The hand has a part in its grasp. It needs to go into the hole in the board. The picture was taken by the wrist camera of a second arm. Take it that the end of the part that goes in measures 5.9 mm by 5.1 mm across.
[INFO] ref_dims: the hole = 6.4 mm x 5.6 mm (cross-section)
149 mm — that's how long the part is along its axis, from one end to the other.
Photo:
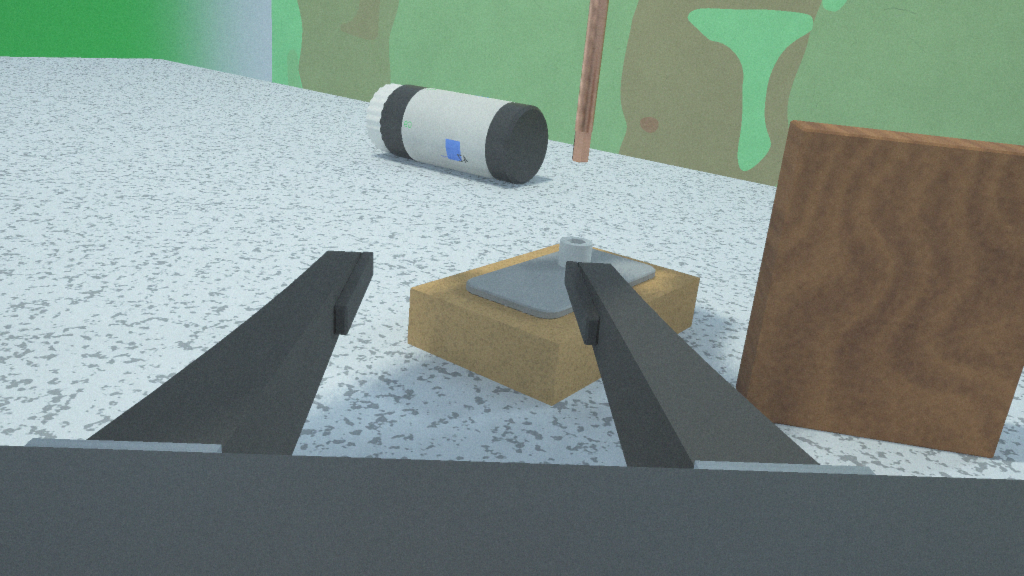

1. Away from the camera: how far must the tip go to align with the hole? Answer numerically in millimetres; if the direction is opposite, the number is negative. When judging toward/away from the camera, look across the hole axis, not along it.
-8

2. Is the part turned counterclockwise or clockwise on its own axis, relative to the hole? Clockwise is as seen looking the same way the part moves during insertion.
Clockwise
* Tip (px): (579, 161)
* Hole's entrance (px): (576, 241)
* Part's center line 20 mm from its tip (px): (587, 99)
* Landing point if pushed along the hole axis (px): (570, 234)
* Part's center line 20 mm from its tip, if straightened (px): (587, 99)
